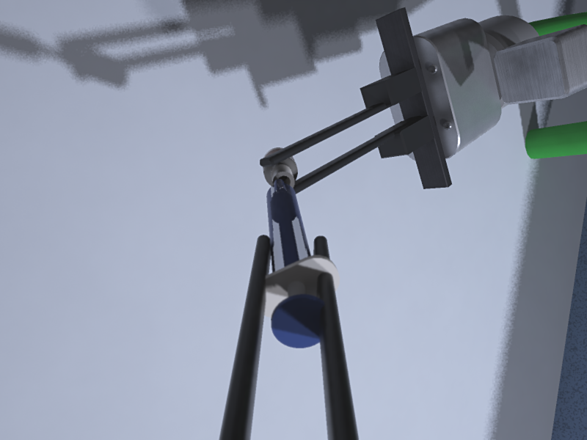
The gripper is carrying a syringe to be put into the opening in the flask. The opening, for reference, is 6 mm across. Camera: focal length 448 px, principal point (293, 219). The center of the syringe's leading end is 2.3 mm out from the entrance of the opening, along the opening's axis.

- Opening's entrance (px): (283, 182)
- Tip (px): (279, 183)
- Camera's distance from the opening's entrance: 19.9 cm
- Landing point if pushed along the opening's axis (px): (278, 182)
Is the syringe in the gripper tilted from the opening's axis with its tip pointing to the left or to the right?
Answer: Right
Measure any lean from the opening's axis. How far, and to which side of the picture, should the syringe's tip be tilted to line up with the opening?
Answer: 2° to the left
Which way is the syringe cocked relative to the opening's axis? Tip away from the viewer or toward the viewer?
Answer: Toward
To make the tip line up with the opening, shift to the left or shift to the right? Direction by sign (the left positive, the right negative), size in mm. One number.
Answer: -2
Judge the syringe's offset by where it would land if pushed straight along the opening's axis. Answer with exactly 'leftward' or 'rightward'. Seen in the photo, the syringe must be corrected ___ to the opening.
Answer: rightward
